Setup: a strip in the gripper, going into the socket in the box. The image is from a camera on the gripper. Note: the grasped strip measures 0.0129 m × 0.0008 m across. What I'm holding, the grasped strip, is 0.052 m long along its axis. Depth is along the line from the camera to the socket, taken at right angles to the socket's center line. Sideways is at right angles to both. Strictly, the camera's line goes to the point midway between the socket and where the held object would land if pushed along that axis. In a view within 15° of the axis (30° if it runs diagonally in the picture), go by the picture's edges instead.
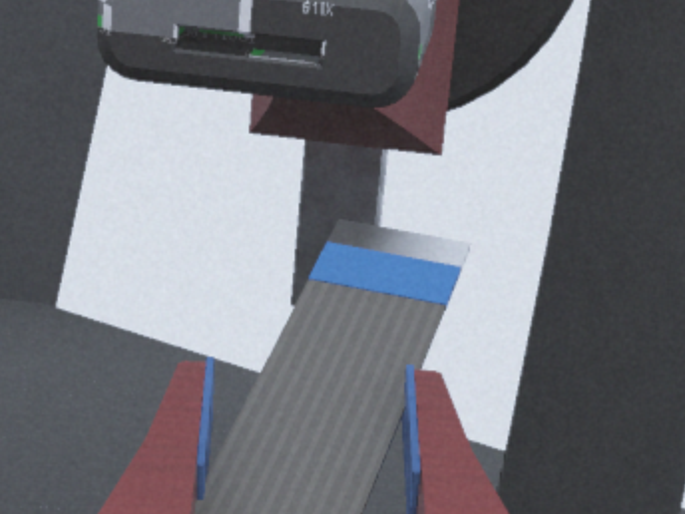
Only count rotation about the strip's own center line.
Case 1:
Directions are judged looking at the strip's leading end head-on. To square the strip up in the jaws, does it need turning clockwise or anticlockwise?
Anticlockwise
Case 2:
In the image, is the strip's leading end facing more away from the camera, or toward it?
Away
